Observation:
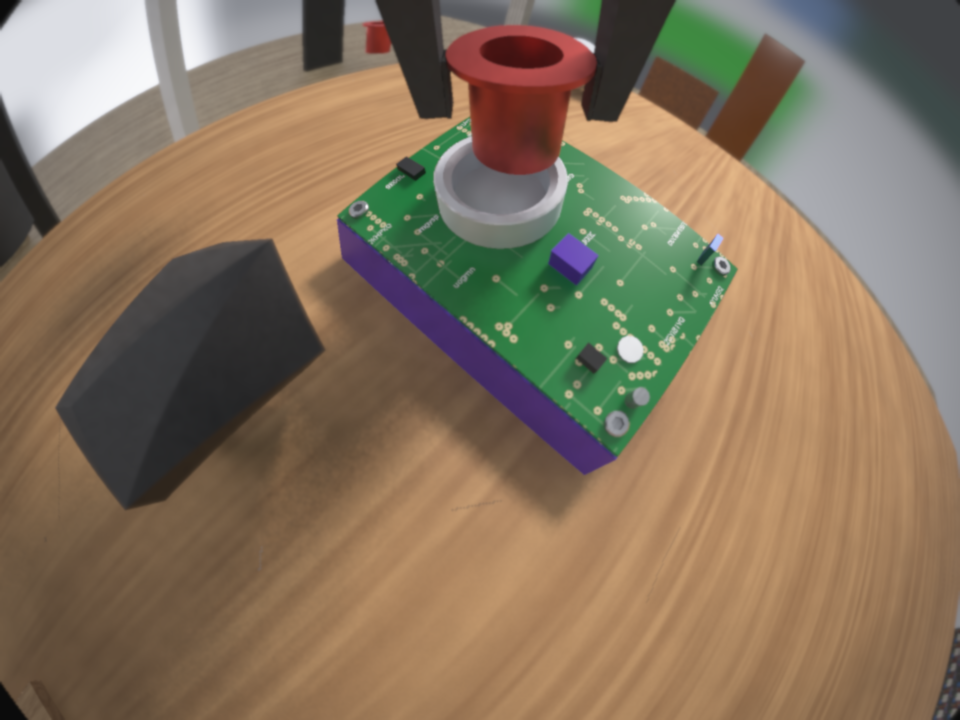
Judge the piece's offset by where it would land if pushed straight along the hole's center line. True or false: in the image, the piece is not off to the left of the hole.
True
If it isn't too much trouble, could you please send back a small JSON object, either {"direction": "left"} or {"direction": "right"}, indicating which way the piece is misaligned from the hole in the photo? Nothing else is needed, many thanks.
{"direction": "right"}
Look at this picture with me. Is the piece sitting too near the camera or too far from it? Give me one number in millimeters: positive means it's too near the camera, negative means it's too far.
-9 mm
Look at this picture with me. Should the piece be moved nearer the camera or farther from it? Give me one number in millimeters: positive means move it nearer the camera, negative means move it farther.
+9 mm
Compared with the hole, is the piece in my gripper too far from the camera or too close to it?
It's too far from the camera.
